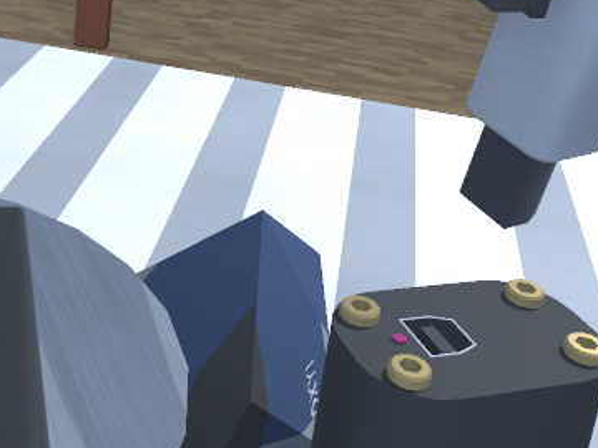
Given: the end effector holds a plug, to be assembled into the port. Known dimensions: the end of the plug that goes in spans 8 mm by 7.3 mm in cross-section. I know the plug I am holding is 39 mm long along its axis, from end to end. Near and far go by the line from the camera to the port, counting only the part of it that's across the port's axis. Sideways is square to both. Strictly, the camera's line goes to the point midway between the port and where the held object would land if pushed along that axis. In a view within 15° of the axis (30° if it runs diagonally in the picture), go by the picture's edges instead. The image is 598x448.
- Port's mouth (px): (439, 335)
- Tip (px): (499, 206)
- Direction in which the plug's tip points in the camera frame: [-0.19, 0.89, 0.42]
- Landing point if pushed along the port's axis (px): (465, 366)

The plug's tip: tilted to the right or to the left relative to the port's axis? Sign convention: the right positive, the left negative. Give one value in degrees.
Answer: -8

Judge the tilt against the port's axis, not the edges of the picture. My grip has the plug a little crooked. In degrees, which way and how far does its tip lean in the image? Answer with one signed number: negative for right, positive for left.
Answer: 8°

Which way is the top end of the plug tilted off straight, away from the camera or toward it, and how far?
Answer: Toward the camera, 5 degrees

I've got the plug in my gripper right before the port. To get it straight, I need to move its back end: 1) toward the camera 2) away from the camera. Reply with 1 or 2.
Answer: 2
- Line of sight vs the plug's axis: 61°
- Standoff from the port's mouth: 2.5 cm
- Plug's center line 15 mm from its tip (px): (539, 109)

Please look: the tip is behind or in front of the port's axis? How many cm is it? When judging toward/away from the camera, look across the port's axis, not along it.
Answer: In front, 0.6 cm

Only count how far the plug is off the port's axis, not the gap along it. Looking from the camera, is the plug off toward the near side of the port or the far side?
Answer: Near side

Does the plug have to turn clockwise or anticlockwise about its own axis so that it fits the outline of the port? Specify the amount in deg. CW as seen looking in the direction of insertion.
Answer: Clockwise, 14°

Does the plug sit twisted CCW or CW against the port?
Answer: It sits twisted 14° CCW.
